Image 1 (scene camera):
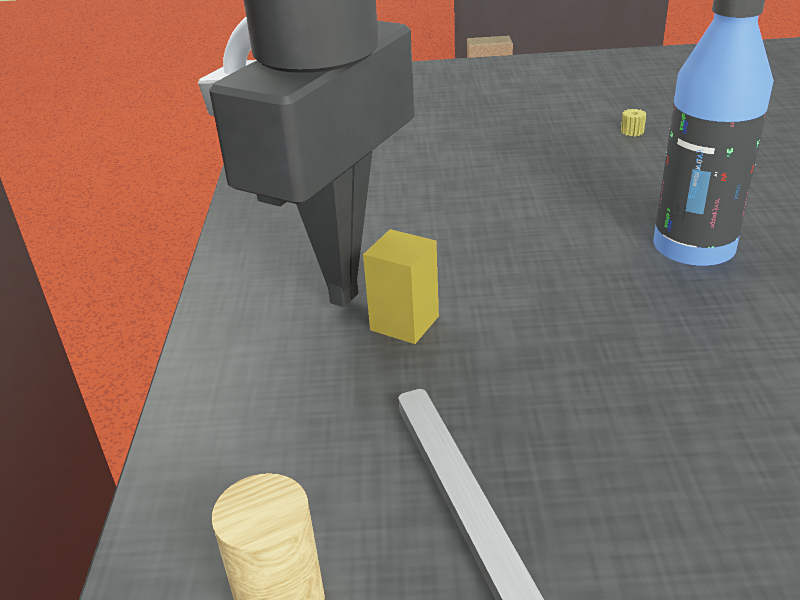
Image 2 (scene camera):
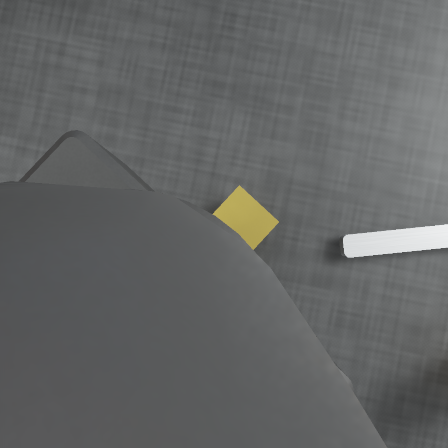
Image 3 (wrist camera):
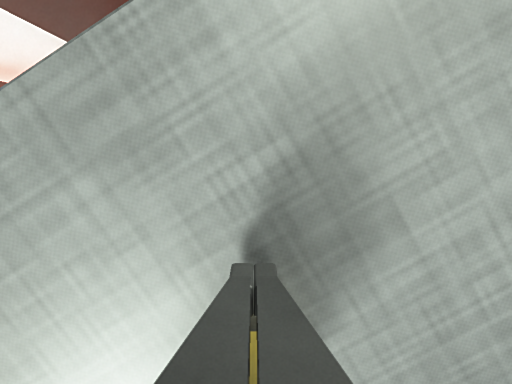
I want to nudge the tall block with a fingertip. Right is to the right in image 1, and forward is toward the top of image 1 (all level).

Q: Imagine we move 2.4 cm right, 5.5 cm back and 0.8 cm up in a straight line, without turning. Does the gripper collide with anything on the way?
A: Yes
